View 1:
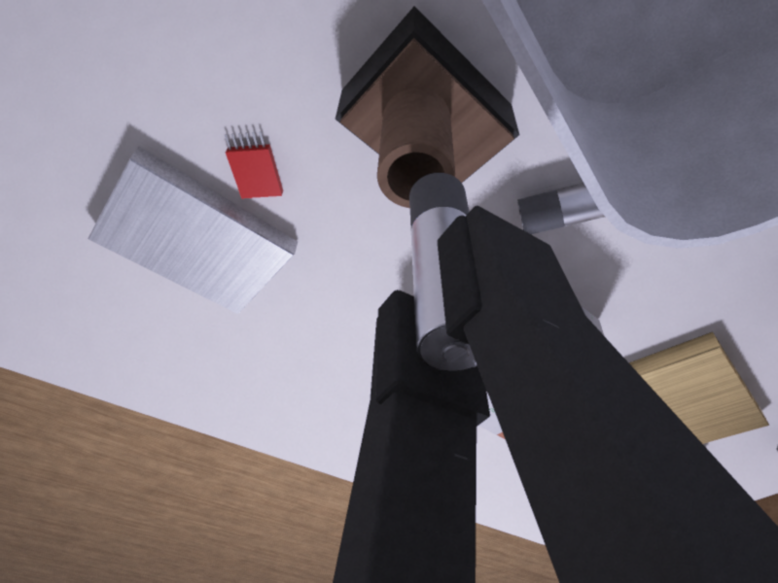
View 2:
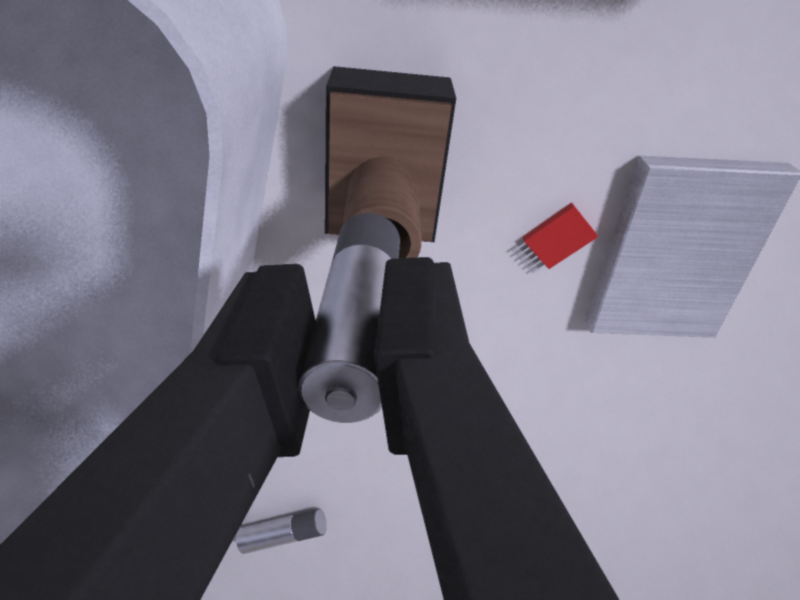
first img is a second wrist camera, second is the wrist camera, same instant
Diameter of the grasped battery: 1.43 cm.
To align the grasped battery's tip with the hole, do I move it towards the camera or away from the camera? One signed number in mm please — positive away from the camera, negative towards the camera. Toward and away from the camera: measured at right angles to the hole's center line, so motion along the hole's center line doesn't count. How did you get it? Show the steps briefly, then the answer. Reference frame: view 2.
View 2: tip at (369, 239), hole at (380, 243)
View 1: tip at (437, 196), hole at (415, 177)
Let g be the gap along the axis, d the offset away from view 2's camera, and s the offset to the right in view 2
s ≈ -2.8 mm
In view 2 it looks -0.8 mm out along the axis: 0.52 g + 0.86 d + 0.02 s = -0.8
In view 1 it looks 4.7 mm out along the axis: 0.55 g - 0.57 d + 0.61 s = 4.7
Solving: g = 6.6 mm, d = -4.9 mm
Answer: 4.9
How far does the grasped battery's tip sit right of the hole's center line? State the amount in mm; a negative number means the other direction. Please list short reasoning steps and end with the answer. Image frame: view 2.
Tip at (369, 239), hole at (380, 243)
Gap along the axis ≈ 6.6 mm
Pushed straight in, it lands at (370, 225)
Its miss has a component of 11.3 px left
Scale that way ≈ 4.05 px/mm
Offset = 11.3 / 4.05 = 2.8 mm
Answer: -2.8
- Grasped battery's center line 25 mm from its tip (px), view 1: (445, 261)
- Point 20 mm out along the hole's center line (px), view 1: (415, 225)
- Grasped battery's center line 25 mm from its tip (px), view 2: (358, 302)
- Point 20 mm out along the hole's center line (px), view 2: (378, 291)
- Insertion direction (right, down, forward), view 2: [0.00, -0.60, 0.80]
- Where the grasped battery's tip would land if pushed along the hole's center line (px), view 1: (436, 182)
